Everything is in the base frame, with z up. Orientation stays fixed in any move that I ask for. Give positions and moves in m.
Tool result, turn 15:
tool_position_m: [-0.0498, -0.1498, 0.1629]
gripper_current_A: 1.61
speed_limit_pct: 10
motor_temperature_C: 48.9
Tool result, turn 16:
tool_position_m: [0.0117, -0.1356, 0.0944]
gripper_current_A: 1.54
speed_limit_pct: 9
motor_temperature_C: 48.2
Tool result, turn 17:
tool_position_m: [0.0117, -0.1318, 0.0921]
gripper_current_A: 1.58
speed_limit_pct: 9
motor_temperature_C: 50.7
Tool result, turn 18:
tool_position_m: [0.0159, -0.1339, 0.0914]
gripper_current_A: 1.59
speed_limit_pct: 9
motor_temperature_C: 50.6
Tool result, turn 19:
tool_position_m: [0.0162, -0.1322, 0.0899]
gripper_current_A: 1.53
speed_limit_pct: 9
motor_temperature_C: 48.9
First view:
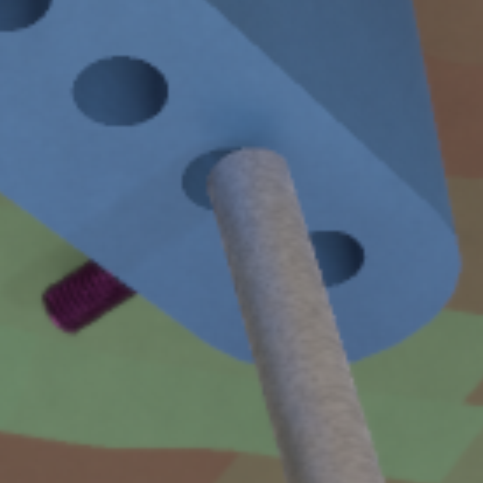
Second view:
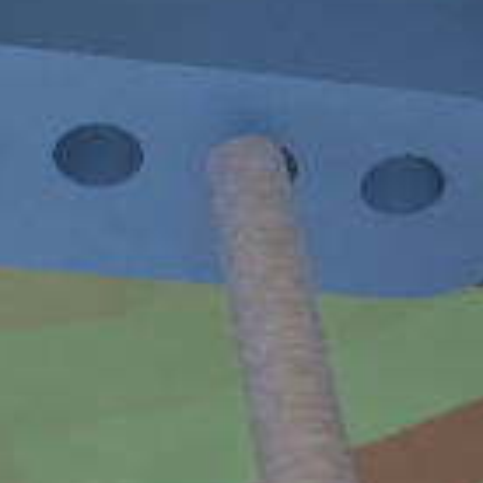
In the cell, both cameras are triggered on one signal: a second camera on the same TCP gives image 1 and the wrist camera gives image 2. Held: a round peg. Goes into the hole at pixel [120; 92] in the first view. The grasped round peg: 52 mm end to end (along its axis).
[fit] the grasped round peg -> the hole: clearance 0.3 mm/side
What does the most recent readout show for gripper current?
1.53 A
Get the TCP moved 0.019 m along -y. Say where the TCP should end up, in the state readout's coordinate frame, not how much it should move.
[0.0162, -0.1512, 0.0899]
